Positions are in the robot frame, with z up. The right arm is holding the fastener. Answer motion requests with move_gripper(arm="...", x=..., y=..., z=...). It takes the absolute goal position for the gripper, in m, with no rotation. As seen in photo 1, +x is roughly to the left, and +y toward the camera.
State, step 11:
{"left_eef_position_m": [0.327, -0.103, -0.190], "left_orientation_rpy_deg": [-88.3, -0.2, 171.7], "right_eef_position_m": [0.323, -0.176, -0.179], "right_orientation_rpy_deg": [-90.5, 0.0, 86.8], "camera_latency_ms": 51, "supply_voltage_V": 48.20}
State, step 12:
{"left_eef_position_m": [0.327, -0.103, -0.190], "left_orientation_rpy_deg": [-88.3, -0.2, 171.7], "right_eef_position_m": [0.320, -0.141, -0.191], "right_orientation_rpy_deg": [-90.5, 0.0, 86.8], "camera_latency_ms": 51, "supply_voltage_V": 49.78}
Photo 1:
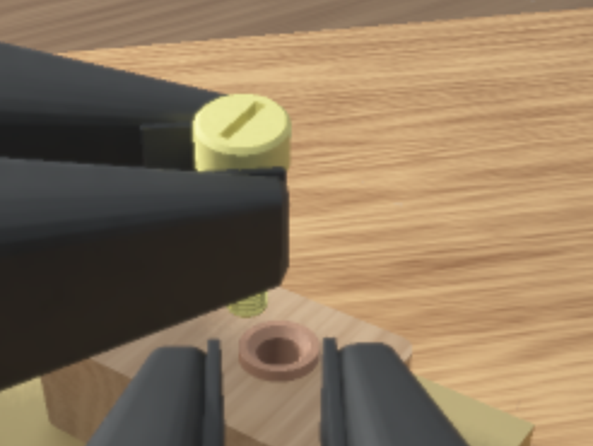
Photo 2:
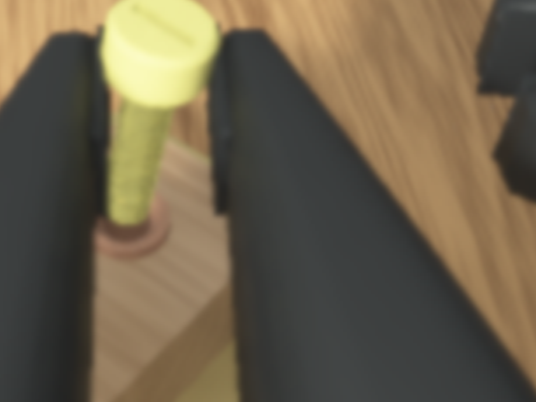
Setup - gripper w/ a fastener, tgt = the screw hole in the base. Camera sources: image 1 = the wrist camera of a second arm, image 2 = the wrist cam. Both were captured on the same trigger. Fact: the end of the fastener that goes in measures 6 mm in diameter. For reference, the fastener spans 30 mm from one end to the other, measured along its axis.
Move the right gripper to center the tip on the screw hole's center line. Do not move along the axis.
move_gripper(arm="right", x=0.315, y=-0.141, z=-0.191)
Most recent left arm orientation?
[-88.3, -0.2, 171.7]
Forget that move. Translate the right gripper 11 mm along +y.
move_gripper(arm="right", x=0.320, y=-0.130, z=-0.191)
